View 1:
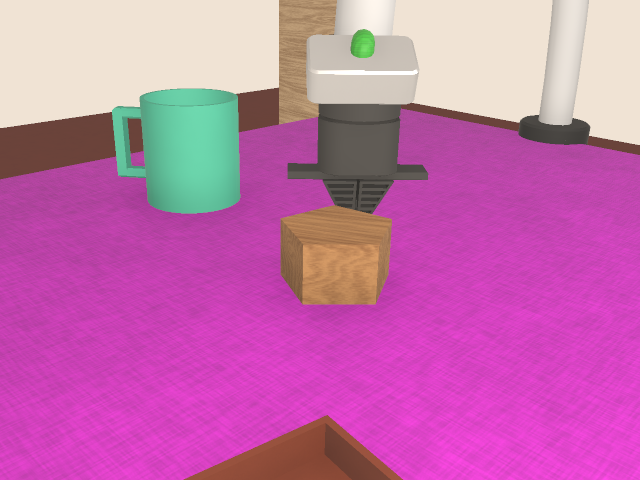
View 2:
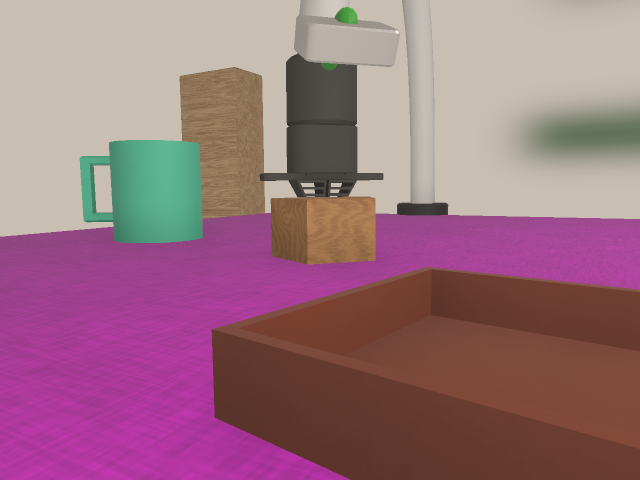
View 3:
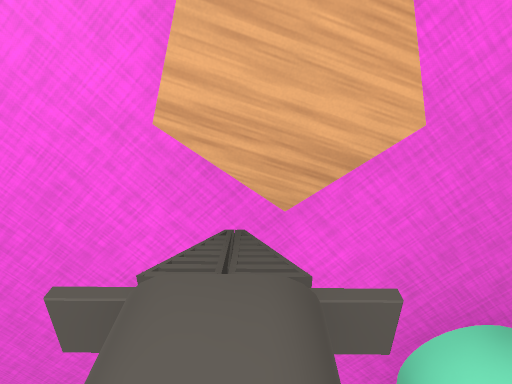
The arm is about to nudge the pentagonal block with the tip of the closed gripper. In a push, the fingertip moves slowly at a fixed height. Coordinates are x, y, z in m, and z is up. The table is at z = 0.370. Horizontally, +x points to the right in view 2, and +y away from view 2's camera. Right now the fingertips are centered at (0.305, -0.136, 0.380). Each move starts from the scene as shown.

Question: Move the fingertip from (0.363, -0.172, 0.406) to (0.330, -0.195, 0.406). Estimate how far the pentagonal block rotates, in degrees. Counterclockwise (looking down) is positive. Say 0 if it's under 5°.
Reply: 0

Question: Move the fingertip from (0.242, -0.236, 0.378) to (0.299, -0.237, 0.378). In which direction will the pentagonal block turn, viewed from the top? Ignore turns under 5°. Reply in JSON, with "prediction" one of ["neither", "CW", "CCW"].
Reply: {"prediction": "CCW"}

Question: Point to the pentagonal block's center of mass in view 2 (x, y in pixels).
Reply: (326, 227)

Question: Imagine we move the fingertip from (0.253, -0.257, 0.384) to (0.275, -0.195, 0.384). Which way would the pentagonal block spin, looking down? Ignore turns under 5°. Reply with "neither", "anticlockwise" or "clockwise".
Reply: clockwise

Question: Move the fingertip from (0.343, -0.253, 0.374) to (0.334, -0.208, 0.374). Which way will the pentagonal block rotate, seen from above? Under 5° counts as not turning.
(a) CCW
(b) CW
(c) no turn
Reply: a

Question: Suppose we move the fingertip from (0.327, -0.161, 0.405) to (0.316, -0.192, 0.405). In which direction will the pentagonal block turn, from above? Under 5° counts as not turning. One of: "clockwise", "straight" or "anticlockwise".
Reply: straight

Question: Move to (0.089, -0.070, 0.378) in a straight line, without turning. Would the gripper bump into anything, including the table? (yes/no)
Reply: yes
